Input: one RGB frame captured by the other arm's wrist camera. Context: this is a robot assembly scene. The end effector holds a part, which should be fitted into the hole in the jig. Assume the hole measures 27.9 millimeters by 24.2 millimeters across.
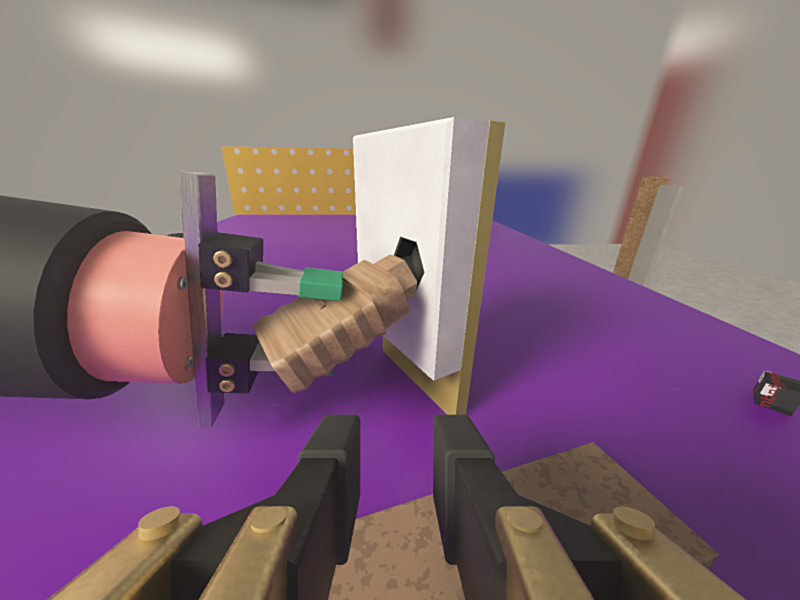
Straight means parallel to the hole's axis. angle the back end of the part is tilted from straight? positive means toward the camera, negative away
-6°
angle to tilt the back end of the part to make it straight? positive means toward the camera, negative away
+6°
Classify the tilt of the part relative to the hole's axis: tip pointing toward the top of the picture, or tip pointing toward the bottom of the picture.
Up
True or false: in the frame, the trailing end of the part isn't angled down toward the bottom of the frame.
False
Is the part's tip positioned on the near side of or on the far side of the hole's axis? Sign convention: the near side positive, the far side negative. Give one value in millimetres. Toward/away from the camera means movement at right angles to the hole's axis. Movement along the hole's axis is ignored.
1.1
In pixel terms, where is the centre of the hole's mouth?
(407, 264)
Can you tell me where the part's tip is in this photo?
(403, 274)
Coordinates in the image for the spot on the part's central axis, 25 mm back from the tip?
(361, 300)
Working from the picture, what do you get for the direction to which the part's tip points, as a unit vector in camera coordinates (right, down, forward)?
[0.79, -0.53, 0.32]
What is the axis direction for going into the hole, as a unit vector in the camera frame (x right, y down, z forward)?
[0.86, -0.20, 0.47]
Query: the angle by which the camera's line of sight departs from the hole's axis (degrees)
58
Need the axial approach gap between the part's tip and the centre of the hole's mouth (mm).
3.9
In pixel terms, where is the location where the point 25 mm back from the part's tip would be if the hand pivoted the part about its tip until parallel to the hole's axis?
(357, 282)
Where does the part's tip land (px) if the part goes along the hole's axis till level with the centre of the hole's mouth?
(410, 273)
